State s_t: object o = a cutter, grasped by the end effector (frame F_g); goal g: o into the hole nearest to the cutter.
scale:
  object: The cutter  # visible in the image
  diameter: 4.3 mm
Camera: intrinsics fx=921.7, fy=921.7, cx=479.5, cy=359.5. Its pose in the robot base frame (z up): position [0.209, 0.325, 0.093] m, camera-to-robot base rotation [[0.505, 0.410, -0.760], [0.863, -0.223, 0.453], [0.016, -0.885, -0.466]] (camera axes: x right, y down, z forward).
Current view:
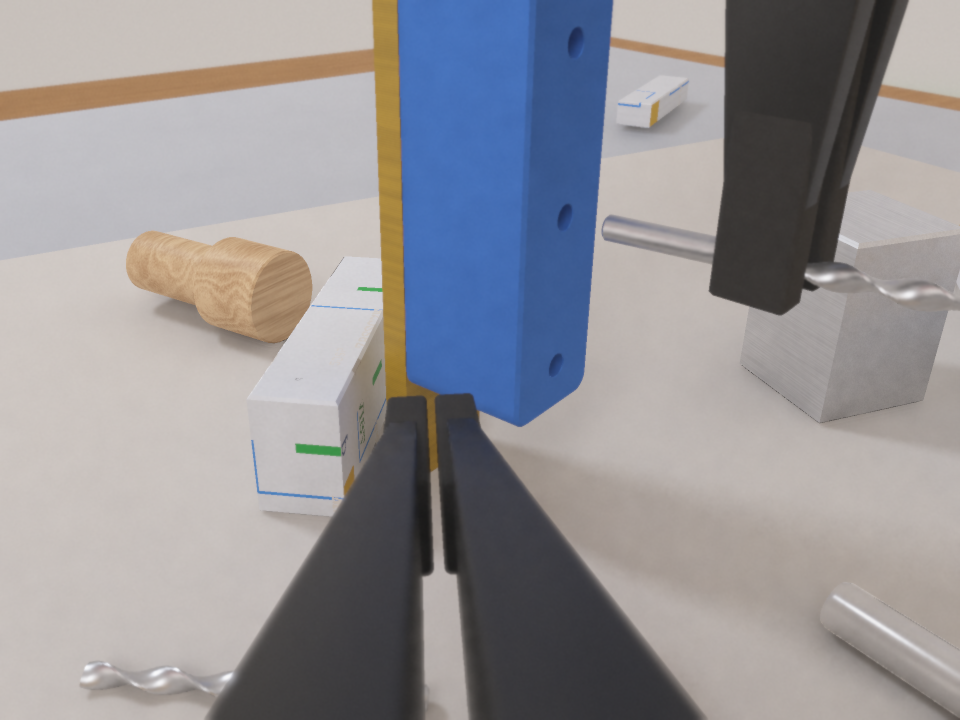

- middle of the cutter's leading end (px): [606, 227]
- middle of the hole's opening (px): [565, 217]
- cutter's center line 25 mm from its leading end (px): [759, 260]
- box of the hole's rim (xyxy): [558, 204, 572, 231]
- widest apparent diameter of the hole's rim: 27 px
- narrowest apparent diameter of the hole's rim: 14 px
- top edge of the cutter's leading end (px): [608, 216]
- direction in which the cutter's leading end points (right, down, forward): [-0.84, -0.26, 0.47]
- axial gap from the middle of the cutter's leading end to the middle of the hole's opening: 10 mm
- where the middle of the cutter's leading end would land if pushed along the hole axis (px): [556, 214]
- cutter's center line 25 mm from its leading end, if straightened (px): [754, 264]

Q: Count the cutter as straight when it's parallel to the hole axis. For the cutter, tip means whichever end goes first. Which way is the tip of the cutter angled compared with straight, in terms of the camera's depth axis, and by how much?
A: Toward the camera, 4.9°

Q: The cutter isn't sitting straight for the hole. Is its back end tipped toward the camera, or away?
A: Away

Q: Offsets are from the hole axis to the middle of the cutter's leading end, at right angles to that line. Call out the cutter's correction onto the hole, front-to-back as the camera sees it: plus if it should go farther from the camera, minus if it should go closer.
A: +3 mm

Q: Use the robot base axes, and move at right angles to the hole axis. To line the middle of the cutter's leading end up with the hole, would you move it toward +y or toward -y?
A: +y

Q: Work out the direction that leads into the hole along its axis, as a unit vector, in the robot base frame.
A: [-0.93, -0.37, 0.00]

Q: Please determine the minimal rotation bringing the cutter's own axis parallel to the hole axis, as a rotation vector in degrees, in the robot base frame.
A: [0, 0, -5]

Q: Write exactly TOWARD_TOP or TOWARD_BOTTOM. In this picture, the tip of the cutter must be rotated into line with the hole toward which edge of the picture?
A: TOWARD_TOP

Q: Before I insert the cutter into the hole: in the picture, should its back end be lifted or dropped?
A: Dropped

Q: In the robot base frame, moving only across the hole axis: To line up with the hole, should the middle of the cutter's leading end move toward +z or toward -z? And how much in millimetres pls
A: 1 mm -z
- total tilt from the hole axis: 5.3 degrees
